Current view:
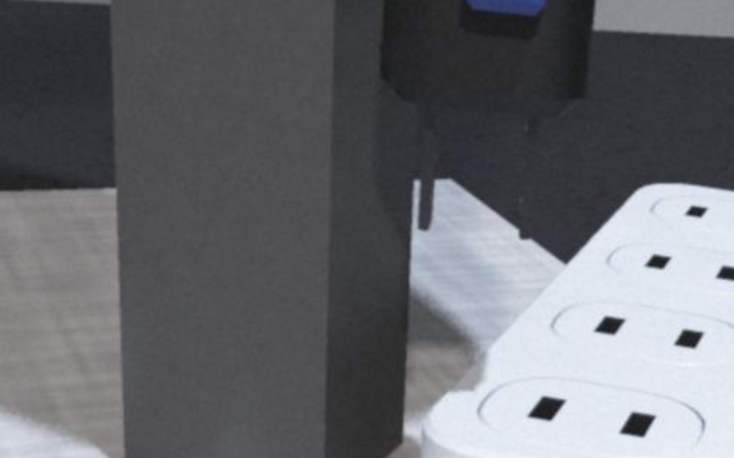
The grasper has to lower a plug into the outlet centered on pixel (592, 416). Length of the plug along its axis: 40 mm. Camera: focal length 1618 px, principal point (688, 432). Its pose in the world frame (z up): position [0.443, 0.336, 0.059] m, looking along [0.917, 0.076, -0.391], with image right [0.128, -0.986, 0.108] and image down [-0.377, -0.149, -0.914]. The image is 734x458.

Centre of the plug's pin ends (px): (474, 230)
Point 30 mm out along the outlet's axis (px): (612, 201)
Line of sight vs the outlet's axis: 67.2°
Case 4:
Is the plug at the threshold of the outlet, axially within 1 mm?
No
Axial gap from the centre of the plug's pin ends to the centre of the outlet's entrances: 25 mm
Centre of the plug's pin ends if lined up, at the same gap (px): (608, 242)
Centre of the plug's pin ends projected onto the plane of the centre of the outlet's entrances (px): (464, 406)
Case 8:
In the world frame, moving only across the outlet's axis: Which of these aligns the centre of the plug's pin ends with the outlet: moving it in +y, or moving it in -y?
-y
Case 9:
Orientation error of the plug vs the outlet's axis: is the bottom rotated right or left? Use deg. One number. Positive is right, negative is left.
-0.6
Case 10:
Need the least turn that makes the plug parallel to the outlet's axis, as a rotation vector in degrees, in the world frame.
[0, -3, 0]
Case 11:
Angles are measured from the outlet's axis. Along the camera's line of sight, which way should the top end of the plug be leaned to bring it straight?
Toward the camera
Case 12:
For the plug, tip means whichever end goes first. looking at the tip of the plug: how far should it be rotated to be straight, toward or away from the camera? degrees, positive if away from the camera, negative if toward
+2.6°
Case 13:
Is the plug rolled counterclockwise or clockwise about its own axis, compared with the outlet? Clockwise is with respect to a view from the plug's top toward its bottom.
Counterclockwise
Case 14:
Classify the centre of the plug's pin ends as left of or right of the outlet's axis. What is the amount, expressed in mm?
17 mm left
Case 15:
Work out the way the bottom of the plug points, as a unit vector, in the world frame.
[-0.05, 0.00, -1.00]
